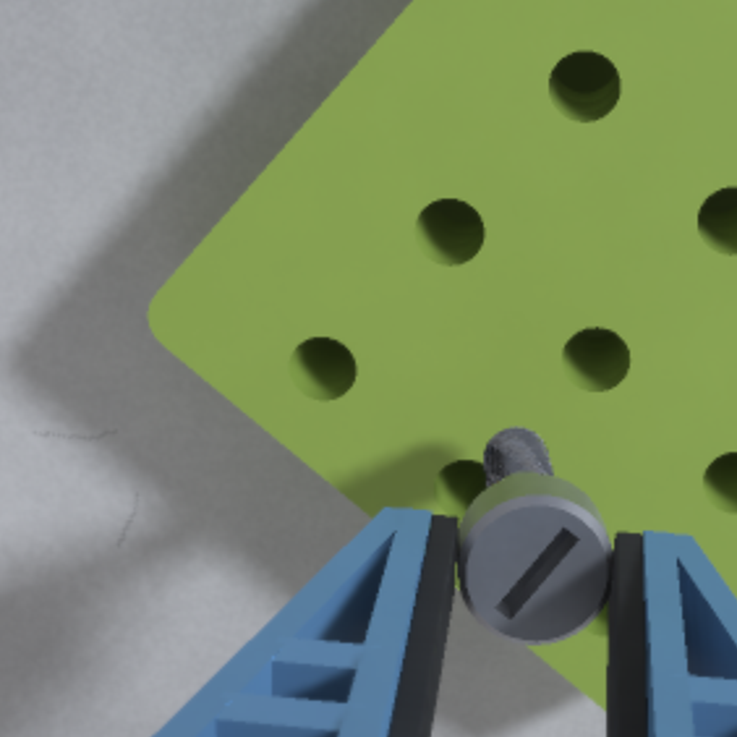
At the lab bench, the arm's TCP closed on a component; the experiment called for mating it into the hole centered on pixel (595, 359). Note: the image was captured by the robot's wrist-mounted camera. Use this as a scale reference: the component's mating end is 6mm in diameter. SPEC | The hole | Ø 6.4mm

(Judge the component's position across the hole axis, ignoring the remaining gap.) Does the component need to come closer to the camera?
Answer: Yes.
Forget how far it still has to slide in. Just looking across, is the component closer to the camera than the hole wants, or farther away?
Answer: farther away
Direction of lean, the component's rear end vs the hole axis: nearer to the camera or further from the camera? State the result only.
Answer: nearer
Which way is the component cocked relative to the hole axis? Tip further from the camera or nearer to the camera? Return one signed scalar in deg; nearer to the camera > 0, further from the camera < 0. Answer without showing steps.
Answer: -7
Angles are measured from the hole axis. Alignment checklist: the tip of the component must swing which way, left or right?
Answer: right
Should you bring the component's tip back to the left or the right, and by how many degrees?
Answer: The right, 6°
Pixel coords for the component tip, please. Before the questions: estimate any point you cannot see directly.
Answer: [516, 456]
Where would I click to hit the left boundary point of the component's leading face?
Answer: [483, 455]
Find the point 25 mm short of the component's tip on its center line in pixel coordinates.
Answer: [534, 561]
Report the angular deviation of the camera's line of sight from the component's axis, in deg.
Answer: 18°
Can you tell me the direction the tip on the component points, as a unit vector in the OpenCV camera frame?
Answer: [-0.06, -0.15, 0.99]
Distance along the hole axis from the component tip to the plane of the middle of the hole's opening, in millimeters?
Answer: 6.8 mm
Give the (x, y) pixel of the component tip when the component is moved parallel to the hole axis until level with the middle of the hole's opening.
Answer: [519, 427]
